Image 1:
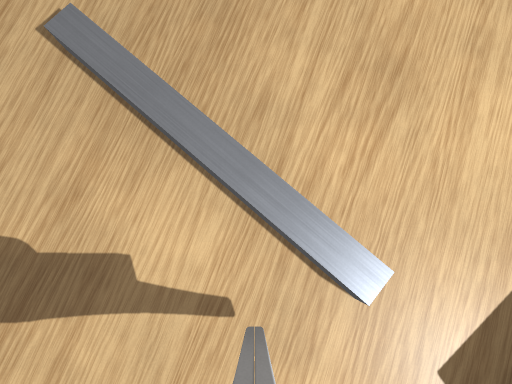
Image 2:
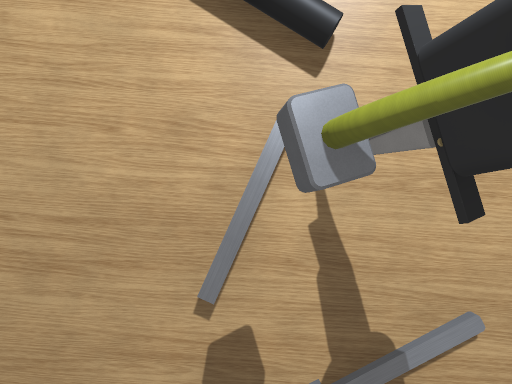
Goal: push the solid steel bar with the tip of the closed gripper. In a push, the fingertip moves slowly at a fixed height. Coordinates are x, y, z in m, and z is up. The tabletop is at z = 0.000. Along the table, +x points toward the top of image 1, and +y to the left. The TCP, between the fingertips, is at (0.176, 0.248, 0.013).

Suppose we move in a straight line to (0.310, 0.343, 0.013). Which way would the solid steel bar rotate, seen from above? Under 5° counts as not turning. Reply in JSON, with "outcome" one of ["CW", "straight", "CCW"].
{"outcome": "straight"}

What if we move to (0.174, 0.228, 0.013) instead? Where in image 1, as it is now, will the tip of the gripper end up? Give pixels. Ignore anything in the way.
(303, 335)

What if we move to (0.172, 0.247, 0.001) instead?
(257, 332)
